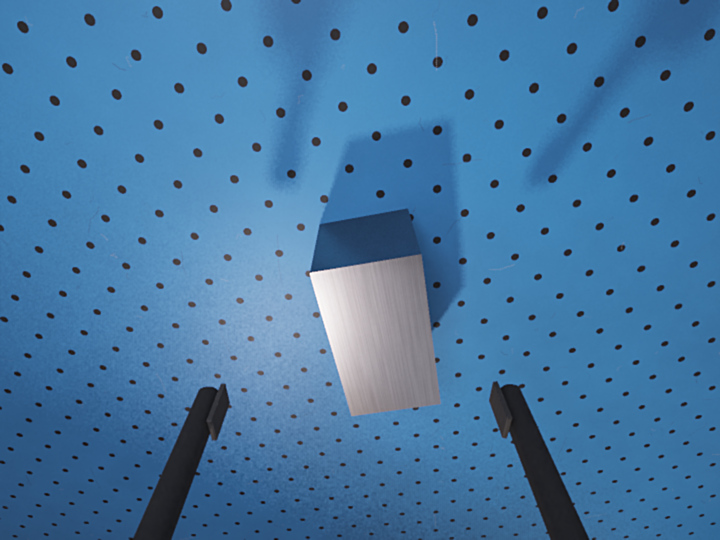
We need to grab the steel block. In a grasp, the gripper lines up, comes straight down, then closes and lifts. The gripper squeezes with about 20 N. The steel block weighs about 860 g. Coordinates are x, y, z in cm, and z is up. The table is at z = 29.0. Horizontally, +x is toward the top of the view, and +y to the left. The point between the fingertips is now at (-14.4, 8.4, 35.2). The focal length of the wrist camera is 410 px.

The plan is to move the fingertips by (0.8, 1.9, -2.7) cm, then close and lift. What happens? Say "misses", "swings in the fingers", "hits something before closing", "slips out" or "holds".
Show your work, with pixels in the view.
Open fingertips: (193, 324) and (422, 322)
Their height above the table: 3.5 cm
Way in: a finger hits the steel block at (427, 339).
Answer: hits something before closing

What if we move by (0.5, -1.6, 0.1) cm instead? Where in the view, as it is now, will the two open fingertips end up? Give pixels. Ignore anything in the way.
(275, 384) and (544, 382)

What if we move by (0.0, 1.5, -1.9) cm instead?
(202, 353) and (435, 351)
